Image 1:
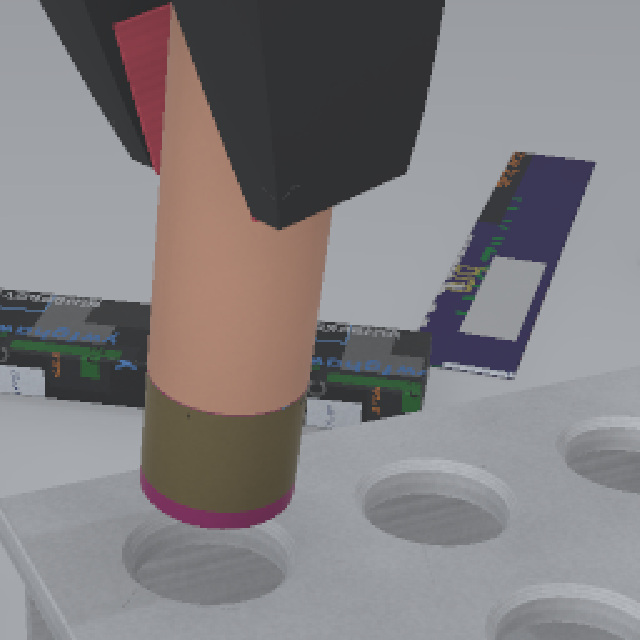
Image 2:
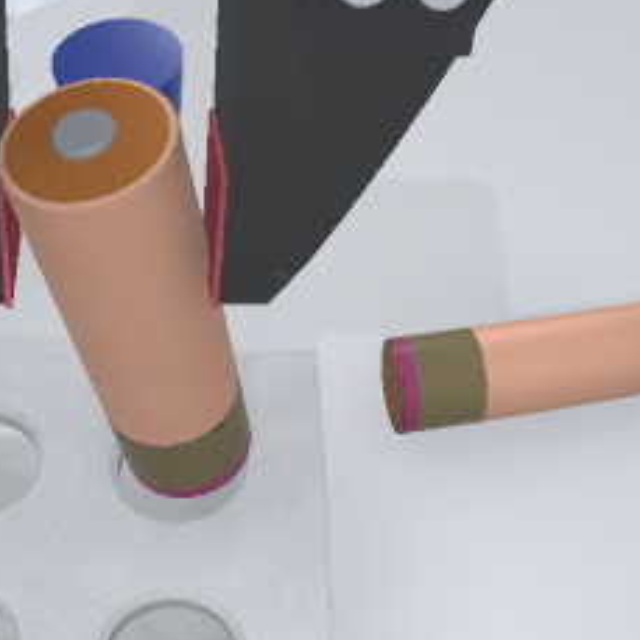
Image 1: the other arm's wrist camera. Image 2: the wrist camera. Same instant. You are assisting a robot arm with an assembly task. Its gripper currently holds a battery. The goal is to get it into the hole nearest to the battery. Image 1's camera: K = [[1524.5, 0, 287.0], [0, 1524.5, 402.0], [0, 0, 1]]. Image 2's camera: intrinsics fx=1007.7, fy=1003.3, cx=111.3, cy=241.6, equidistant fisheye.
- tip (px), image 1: [217, 482]
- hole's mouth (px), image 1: [211, 552]
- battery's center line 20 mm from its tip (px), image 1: [230, 358]
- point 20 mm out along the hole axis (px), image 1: [213, 424]
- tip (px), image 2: [188, 442]
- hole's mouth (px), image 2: [178, 461]
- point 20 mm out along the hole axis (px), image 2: [172, 400]
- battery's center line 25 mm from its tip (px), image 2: [160, 359]
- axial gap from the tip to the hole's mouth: 9.6 mm
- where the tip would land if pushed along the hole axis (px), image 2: [190, 469]
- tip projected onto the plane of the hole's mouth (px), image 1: [216, 542]

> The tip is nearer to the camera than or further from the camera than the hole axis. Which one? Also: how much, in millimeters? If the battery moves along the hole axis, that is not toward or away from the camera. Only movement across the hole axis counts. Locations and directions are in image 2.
1.9 mm nearer

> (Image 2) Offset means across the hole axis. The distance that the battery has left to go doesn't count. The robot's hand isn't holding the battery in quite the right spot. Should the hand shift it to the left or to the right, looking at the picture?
It should shift it to the left.

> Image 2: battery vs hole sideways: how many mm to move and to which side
1.9 mm, left

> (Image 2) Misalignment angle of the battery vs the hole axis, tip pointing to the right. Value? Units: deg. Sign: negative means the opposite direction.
7

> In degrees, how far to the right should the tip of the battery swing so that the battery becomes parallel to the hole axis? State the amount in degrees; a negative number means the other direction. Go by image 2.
-7
